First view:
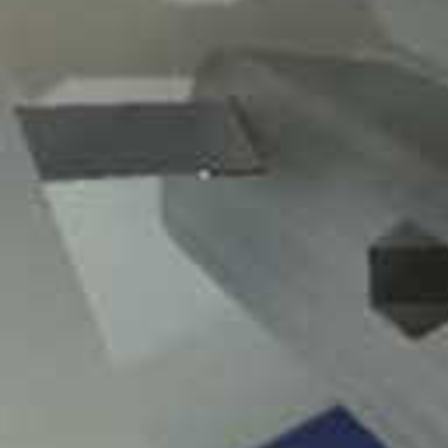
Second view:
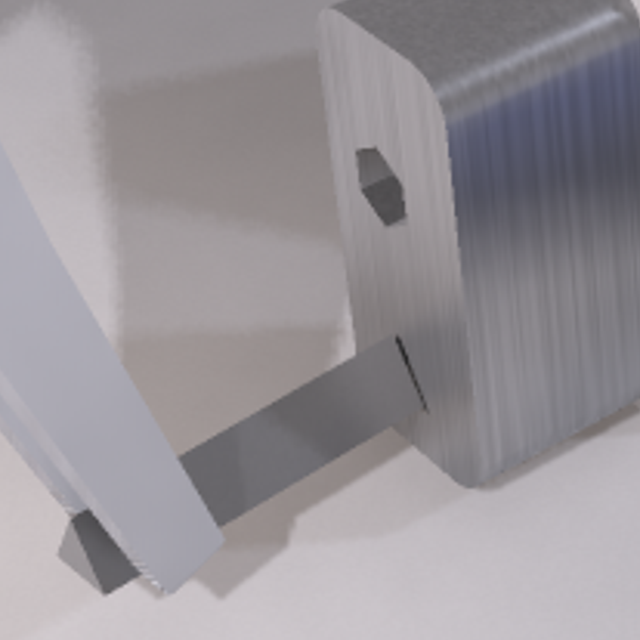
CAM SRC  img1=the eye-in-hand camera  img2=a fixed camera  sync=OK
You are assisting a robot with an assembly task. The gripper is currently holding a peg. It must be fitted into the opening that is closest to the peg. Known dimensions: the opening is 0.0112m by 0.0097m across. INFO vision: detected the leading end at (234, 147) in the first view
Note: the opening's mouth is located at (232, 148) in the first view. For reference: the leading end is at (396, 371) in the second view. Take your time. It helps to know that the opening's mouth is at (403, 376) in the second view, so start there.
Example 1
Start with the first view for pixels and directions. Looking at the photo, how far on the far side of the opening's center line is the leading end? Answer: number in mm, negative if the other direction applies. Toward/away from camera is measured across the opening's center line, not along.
-1.1
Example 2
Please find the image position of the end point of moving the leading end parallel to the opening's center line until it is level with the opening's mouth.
(238, 147)
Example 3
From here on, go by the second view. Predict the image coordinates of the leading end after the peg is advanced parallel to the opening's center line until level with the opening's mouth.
(400, 369)
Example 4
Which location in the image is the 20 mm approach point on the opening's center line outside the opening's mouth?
(271, 443)
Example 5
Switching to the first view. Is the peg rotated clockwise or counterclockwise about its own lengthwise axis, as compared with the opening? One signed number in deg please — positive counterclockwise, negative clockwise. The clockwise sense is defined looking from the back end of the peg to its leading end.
0
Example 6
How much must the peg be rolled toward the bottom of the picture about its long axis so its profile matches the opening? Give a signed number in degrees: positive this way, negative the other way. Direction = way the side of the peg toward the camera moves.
0
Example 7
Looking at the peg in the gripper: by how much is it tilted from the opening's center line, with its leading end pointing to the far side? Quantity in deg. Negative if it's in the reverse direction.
-2
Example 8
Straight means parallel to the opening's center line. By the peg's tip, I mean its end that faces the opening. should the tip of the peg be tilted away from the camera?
yes
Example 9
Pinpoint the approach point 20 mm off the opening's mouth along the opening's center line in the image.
(99, 141)
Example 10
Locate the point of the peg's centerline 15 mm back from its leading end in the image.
(133, 152)
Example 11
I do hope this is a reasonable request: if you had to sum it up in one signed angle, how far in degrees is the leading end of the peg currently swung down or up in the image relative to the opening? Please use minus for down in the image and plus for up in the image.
+5°
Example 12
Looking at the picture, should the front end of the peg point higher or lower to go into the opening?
lower
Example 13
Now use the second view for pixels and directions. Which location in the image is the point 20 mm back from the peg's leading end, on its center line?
(272, 443)
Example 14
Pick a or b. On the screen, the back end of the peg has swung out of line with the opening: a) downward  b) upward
a
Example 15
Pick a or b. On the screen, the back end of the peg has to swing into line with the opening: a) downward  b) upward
b
